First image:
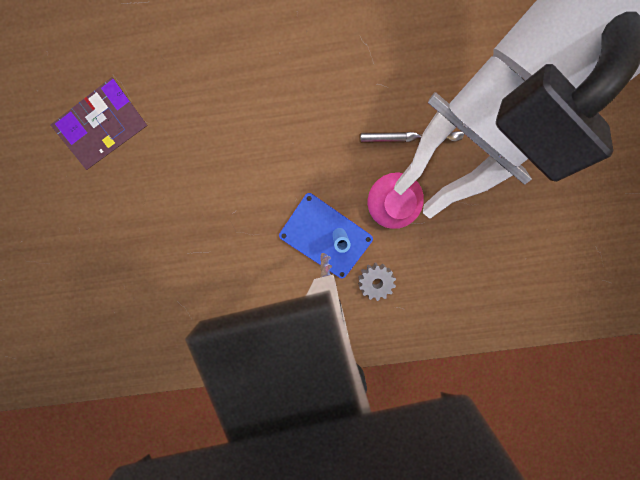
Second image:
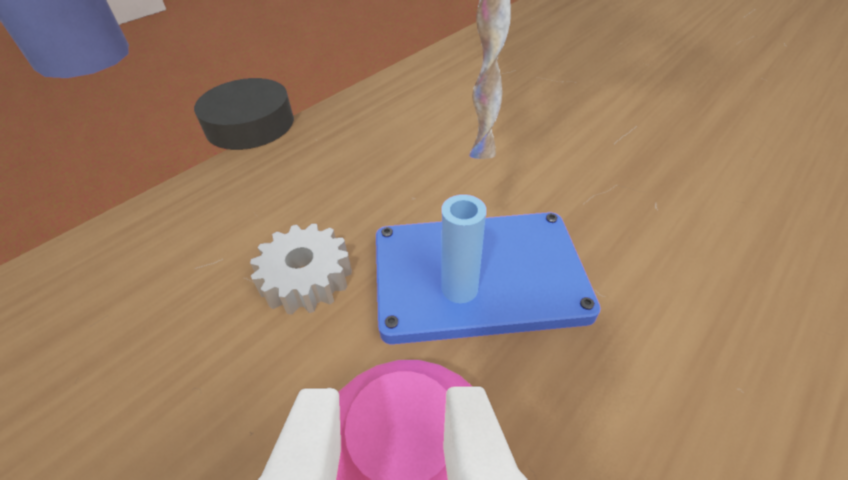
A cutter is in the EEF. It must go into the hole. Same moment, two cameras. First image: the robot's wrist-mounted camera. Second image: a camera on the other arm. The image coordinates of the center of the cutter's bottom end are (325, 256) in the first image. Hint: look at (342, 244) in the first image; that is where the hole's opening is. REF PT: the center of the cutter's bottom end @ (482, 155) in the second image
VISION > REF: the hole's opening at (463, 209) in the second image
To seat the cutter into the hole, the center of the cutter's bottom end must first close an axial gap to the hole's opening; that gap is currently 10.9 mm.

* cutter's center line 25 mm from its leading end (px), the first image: (326, 264)
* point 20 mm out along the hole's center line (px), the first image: (343, 250)
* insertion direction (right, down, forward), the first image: [0.00, -0.23, 0.97]
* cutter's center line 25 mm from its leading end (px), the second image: (487, 91)
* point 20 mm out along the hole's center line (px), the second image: (466, 163)
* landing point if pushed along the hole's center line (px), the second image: (480, 178)
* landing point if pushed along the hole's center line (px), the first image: (325, 253)

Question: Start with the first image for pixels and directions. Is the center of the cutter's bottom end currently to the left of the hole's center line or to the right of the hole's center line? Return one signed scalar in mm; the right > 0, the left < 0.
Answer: -17.4

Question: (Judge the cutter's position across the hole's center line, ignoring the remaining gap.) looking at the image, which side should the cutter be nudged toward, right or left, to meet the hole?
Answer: right

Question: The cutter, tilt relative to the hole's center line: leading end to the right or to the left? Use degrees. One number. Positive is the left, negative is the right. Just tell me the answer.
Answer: 0

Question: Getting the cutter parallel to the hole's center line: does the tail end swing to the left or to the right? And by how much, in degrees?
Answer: 0 deg

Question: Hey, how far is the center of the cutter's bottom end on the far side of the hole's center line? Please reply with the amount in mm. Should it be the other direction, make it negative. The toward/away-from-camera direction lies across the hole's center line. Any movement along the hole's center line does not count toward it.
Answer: +5.5

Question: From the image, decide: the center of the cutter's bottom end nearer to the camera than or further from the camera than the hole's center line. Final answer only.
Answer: further
